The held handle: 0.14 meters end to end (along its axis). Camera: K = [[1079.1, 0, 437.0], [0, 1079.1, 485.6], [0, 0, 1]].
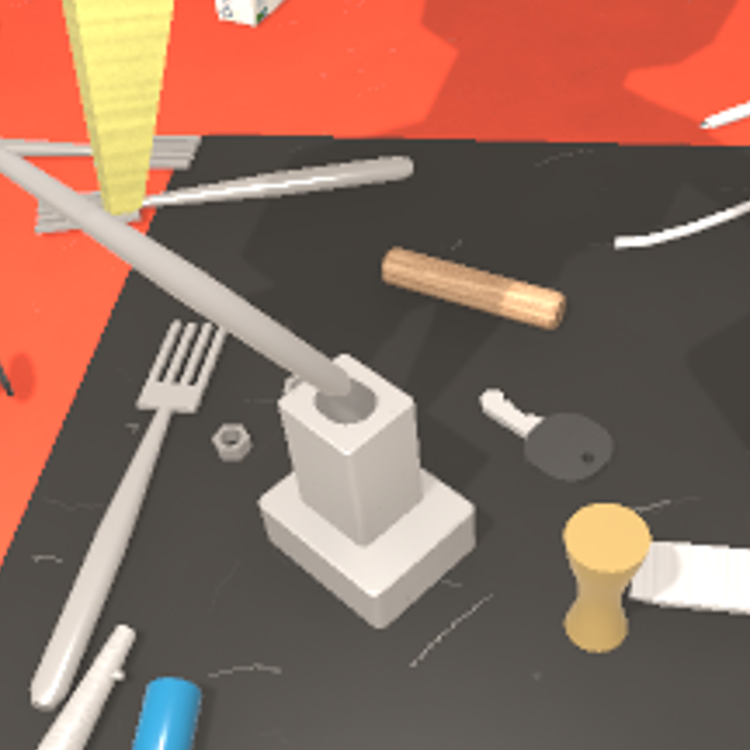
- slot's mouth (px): [345, 400]
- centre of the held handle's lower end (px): [341, 386]
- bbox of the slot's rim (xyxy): [314, 378, 377, 424]
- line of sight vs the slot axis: 44 degrees
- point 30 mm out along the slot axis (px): [330, 307]
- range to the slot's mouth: 26.2 cm
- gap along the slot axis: 11.6 mm
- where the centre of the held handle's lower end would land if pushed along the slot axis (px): [347, 420]
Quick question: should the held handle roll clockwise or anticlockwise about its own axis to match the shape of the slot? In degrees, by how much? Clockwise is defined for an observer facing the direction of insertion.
Unclear from this view: probably between 18 degrees clockwise and 11 degrees anticlockwise. I'd look again from closer, or from another side.
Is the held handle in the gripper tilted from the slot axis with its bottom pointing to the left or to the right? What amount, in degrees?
29 degrees right
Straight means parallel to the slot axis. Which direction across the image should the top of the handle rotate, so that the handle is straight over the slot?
Right
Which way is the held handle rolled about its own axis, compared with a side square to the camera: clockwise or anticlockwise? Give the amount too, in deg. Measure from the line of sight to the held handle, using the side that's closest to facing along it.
Unclear from this view: somewhere between 17 degrees clockwise and 13 degrees anticlockwise. I'd look again from closer, or from another side.
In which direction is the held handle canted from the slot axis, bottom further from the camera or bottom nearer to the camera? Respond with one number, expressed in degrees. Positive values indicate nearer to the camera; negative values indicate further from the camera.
-13
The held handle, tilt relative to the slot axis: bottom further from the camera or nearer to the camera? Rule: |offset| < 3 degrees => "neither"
further
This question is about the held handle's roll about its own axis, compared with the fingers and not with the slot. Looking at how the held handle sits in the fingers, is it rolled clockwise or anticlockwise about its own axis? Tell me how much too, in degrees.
Unclear from this view: somewhere between 0 degrees and 29 degrees anticlockwise. I'd look again from closer, or from another side.
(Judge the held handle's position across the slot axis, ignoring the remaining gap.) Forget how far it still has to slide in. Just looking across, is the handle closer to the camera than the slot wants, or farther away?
closer
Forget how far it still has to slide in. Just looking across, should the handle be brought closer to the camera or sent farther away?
farther away
